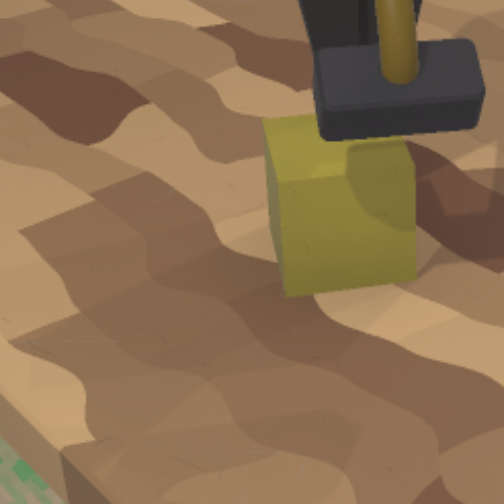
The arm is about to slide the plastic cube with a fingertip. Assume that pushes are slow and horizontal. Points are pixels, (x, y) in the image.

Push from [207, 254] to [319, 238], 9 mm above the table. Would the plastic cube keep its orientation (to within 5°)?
Yes
